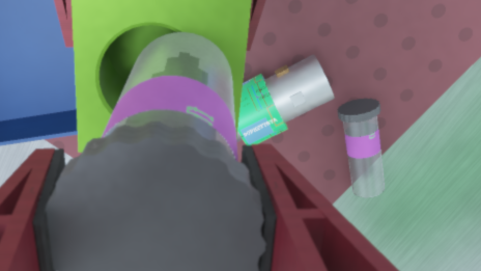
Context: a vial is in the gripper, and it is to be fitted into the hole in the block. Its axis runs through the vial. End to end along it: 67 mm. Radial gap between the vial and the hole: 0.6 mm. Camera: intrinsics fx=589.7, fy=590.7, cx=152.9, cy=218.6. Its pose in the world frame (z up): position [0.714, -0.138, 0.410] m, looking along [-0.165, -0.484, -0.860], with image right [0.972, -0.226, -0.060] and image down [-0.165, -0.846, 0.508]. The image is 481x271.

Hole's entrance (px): [150, 79]
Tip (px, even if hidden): [181, 82]
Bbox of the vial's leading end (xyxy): [137, 36, 227, 125]
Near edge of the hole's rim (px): [145, 26]
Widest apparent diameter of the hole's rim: 103 px
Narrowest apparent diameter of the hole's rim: 101 px
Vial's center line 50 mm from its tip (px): [163, 181]
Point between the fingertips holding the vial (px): [153, 177]
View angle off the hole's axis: 18°
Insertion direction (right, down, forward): [-0.01, -0.52, 0.86]
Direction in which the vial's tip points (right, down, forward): [0.10, -0.50, 0.86]
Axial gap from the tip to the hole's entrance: 3.0 mm
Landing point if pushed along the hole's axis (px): [181, 78]

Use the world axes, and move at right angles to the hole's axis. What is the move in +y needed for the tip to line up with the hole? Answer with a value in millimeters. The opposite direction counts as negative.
1.4

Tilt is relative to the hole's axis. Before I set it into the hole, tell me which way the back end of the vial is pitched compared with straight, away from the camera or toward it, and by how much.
Toward the camera by 2°

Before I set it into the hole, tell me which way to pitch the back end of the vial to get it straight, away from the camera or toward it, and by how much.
Away from the camera by 2°

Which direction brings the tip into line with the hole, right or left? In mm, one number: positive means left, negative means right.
7.0

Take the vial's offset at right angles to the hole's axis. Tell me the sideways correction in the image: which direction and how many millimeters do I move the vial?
Left, 7.0 mm

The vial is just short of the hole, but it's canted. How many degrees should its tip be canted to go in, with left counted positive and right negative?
+6°

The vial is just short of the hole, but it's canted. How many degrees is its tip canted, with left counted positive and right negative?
-6°

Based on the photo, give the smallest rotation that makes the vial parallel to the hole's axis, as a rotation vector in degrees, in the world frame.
[2, 6, 0]

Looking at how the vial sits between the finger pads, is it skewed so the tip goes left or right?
Right

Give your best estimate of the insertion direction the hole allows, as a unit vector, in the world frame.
[-0.06, 0.03, -1.00]
